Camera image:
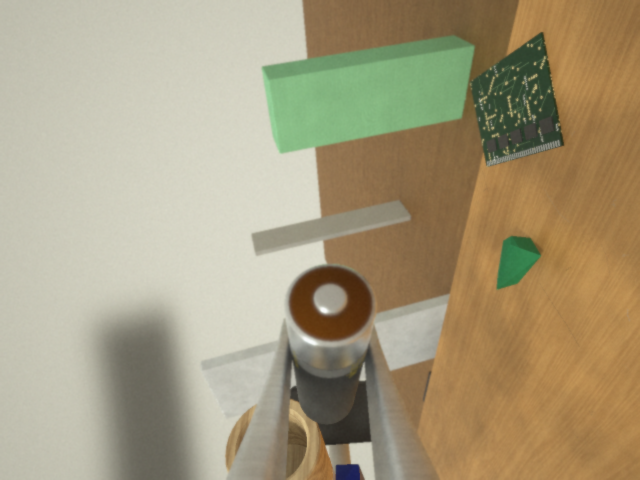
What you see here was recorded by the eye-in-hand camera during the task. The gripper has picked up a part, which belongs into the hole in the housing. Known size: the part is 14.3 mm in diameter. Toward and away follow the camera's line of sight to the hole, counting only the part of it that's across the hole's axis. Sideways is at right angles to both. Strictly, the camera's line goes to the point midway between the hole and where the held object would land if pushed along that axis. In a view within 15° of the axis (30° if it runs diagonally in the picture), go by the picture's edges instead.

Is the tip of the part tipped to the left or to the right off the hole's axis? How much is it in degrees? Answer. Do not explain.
left, 3°
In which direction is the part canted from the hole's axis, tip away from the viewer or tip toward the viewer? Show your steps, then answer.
Tip at (326, 394)
50 mm back along its center line: (330, 301)
If it were straight, that would be at (286, 252)
The difference has a component of 55.6 px toward the viewer
At about 4.45 px/mm, that's 55.6 / 4.45 = 12.5 mm
Its back end leans asin(12.5 / 50) = 14° that way, so its tip points away from the viewer
Answer: away
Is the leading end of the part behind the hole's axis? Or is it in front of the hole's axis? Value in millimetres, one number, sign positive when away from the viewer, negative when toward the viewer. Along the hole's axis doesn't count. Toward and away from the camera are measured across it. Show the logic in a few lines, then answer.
Tip at (326, 394), hole at (272, 443)
Gap along the axis ≈ 3.2 mm
Pushed straight in, it lands at (328, 400)
Its miss has a component of 13.3 px away from the viewer
Scale that way ≈ 3.81 px/mm
Offset = 13.3 / 3.81 = 3.5 mm
Answer: 3.5
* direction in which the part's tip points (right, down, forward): [0.00, 0.60, 0.80]
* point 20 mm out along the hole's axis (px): (250, 405)
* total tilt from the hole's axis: 15°
